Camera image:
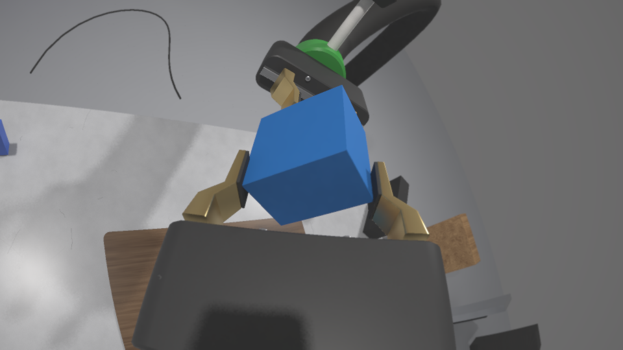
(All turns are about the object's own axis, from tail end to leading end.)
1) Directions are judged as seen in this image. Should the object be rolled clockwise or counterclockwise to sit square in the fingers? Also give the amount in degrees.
clockwise, 31°
